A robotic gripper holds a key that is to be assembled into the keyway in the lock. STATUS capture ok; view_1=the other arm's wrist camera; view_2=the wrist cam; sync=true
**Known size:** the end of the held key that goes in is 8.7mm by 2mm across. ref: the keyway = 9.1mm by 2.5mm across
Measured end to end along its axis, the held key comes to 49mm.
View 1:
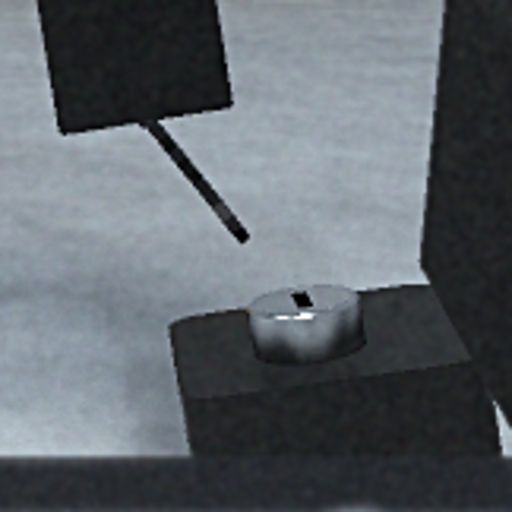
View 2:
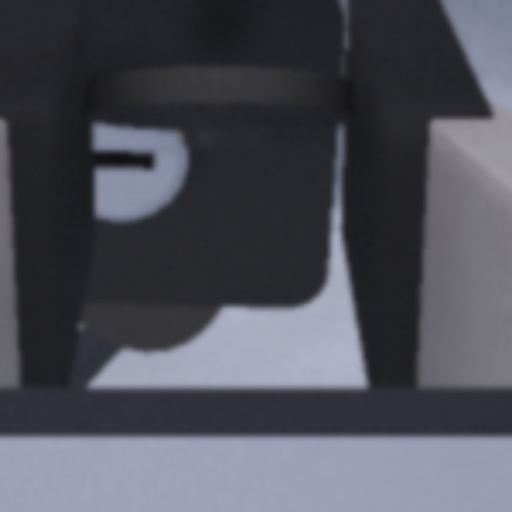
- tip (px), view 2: (220, 140)
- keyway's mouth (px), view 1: (302, 300)

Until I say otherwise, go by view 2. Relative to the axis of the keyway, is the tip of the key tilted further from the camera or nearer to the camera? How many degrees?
29° further

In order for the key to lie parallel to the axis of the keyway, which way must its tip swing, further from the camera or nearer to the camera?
nearer
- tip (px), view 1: (245, 239)
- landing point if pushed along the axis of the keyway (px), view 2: (220, 113)

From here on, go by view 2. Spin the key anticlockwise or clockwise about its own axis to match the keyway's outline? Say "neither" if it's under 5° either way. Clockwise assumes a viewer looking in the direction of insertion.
neither

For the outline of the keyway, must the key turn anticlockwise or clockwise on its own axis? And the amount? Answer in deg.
2° clockwise

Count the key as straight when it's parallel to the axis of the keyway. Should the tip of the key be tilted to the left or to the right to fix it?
The tip should be tilted to the left.

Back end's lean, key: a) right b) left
b
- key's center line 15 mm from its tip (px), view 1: (187, 167)
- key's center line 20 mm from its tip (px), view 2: (219, 121)

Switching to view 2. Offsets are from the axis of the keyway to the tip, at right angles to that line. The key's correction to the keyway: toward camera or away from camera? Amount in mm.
Away from camera, 7.1 mm.

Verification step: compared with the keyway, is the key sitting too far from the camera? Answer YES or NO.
NO

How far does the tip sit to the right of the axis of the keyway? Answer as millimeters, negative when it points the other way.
12.1
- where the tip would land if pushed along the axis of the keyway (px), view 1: (252, 286)
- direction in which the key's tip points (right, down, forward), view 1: [0.63, 0.78, 0.03]
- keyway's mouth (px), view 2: (117, 159)
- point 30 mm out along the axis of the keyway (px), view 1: (271, 110)
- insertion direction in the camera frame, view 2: [0.00, -0.31, 0.95]
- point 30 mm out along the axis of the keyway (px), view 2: (97, 282)
